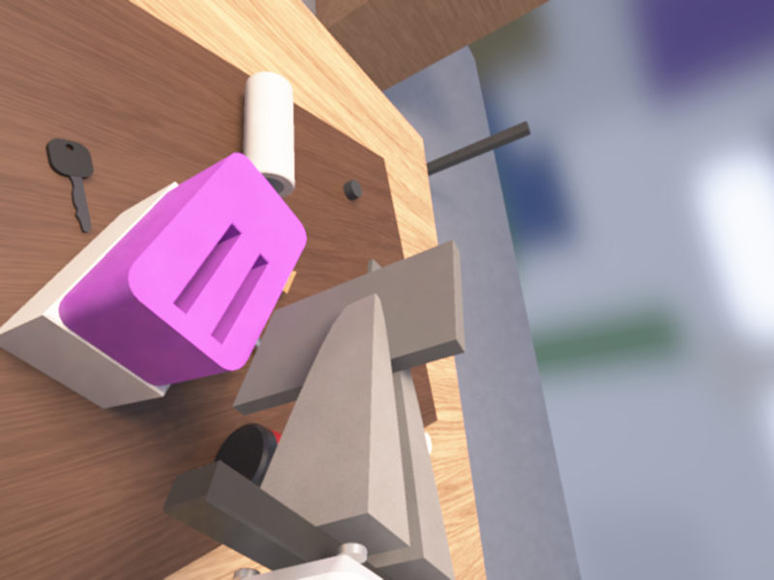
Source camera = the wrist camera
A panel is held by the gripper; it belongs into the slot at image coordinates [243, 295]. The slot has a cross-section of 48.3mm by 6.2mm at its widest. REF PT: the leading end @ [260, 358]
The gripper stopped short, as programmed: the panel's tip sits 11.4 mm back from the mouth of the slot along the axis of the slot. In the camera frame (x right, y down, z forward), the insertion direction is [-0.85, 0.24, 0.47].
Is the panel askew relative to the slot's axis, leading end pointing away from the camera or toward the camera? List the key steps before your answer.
If it were straight, the panel would be seen about 44° from end-on
It's seen about 49° from end-on
Its tail end leans 49 - 44 = 5° away from the camera, so its leading end points toward the camera
Answer: Toward
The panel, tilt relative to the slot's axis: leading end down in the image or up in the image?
Down
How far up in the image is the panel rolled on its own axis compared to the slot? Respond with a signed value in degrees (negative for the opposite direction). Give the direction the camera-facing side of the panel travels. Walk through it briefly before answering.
Across its leading end, its midline runs from [255, 353] to [264, 362]
Matched to the slot, that would run from [255, 353] to [265, 362]
So it's rolled about 2° up in the image
Answer: 2
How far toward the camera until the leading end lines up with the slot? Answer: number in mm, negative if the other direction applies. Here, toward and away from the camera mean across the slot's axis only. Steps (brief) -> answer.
Leading end at [260, 358], slot at [243, 295]
Gap along the axis ≈ 11.4 mm
Pushed straight in, it lands at [239, 362]
Its miss has a component of 22.4 px toward the camera
Scale that way ≈ 1.9 px/mm
Offset = 22.4 / 1.9 = 11.8 mm
Answer: -11.8
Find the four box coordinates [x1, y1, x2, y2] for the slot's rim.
[211, 253, 269, 344]
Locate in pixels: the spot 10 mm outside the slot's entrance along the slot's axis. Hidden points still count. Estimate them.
[260, 289]
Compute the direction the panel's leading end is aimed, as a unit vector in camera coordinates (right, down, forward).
[-0.86, 0.32, 0.39]
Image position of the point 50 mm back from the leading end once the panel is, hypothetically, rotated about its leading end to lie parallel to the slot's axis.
[367, 333]
